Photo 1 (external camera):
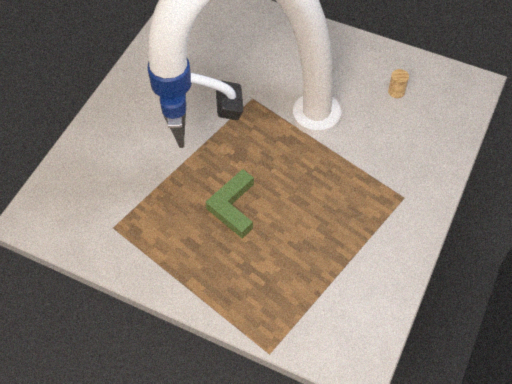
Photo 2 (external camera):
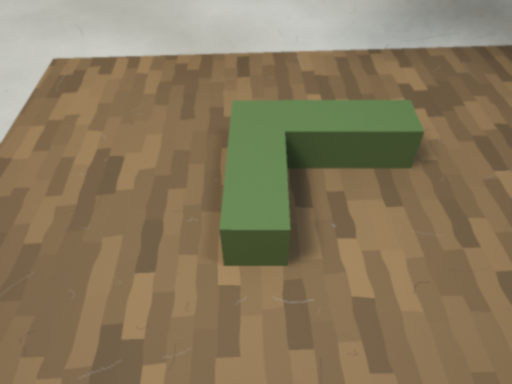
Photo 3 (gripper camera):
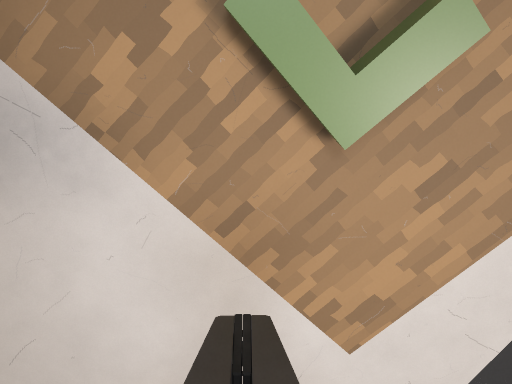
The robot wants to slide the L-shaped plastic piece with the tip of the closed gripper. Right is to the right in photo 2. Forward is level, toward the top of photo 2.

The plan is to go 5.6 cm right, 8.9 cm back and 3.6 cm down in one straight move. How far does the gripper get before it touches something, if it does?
All the way
